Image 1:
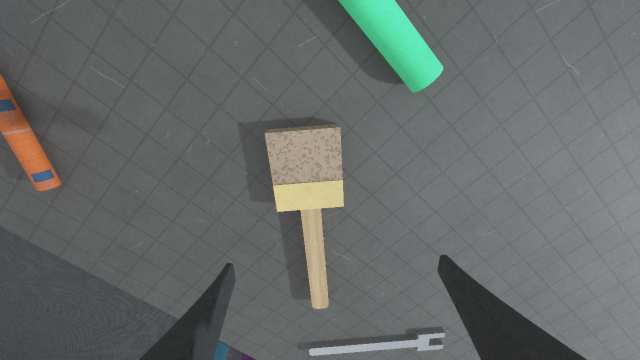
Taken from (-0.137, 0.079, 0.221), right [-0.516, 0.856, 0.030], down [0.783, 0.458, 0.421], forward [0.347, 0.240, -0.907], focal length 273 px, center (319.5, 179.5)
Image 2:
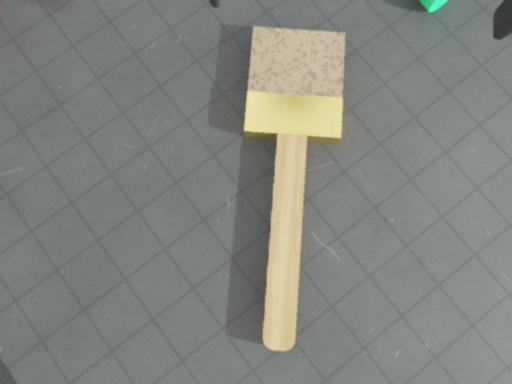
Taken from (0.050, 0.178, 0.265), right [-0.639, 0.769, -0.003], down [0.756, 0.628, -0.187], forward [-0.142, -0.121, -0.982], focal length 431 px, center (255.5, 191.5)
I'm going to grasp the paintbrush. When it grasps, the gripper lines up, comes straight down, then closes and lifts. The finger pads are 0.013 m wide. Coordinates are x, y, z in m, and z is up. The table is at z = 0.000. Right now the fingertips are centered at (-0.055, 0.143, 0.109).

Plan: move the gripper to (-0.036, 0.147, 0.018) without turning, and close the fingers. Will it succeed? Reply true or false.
false

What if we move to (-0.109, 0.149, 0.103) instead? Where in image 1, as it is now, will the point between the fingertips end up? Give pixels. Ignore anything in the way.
(406, 187)

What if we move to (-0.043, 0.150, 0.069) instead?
(331, 240)

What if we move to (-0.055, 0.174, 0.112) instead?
(384, 291)

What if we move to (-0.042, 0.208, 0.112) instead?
(417, 326)
